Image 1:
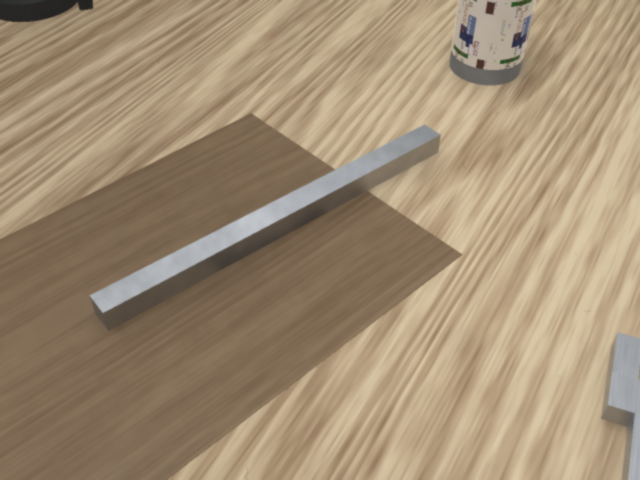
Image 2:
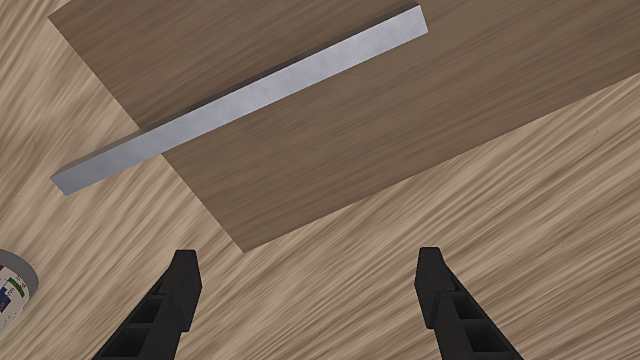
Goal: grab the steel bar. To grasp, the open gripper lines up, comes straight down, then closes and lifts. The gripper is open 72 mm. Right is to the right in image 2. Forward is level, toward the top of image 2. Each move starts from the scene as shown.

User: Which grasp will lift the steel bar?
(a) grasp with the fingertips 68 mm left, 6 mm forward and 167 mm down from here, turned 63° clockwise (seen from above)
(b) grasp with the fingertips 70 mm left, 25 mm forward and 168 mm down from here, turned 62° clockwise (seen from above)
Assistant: (a)

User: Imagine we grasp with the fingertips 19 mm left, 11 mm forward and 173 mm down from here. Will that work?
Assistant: No.

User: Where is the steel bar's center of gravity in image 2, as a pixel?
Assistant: (225, 106)

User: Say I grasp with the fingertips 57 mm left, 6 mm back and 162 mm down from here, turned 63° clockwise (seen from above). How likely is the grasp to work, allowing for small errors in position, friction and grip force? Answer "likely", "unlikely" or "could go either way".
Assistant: could go either way

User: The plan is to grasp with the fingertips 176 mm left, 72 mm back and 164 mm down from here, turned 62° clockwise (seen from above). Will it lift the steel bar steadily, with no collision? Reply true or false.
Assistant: false

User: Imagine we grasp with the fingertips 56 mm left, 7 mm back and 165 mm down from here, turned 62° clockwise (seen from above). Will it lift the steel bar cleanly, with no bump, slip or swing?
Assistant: Yes.

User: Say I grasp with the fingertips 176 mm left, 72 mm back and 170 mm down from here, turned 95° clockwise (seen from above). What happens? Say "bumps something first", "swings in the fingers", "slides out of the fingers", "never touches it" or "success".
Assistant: swings in the fingers
